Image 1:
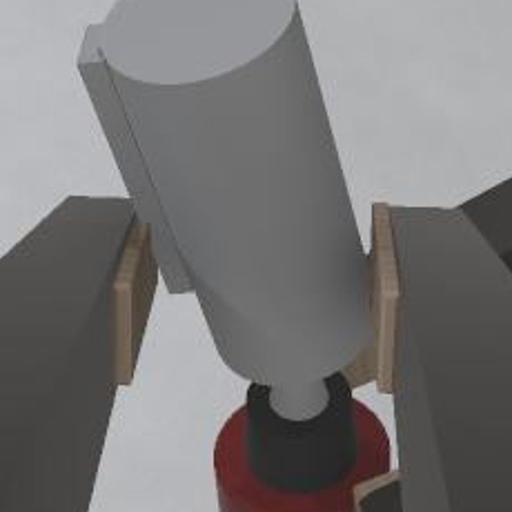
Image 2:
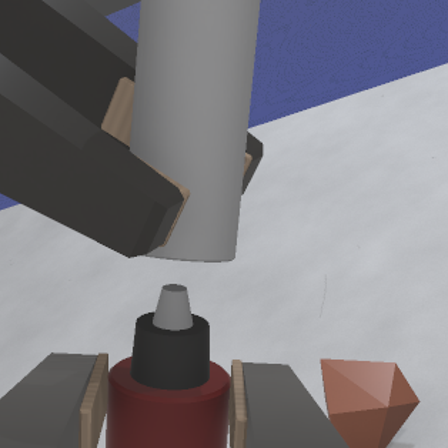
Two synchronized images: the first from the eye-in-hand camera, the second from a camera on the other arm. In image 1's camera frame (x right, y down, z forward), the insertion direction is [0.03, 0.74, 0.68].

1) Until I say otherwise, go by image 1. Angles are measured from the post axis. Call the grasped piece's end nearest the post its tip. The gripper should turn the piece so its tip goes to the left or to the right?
So the tip goes to the left.
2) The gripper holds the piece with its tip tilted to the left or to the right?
The tip is tilted to the right.
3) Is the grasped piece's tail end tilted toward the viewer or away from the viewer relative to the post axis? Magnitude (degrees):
1.9° toward
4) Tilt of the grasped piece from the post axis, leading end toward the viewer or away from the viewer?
Away
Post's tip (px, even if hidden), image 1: [296, 361]
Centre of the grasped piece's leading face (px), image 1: [296, 322]
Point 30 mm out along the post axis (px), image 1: [284, 137]
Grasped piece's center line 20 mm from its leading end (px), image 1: [250, 182]
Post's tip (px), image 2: [174, 287]
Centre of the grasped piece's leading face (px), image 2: [178, 254]
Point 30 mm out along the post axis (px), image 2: [185, 85]
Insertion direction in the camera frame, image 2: [-0.06, 0.93, 0.36]
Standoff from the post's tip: 5.4 mm
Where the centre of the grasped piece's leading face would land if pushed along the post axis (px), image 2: [176, 288]
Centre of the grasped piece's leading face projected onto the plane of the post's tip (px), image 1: [298, 358]
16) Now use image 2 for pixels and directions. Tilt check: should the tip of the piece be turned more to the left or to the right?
right
